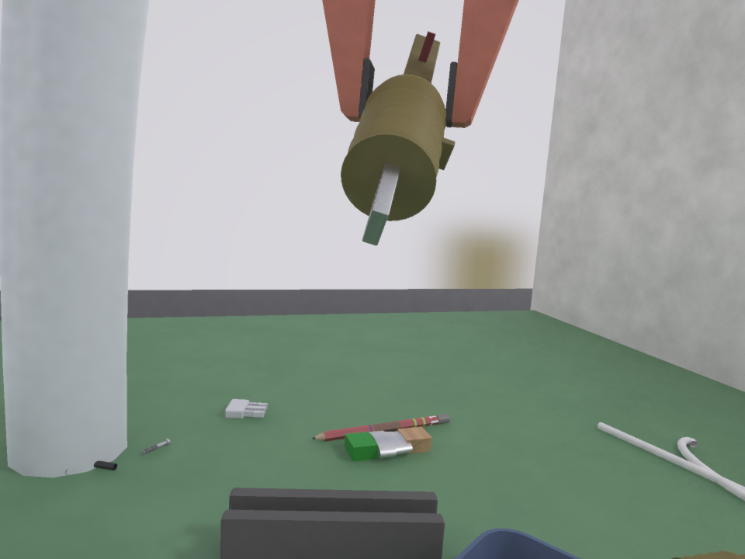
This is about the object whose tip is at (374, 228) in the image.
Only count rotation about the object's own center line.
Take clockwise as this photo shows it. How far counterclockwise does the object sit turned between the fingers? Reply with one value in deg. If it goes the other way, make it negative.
-18

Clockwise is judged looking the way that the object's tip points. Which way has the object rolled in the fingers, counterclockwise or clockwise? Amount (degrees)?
Counterclockwise, 18 deg

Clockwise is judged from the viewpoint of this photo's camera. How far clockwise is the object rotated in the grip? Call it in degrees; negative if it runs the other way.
18
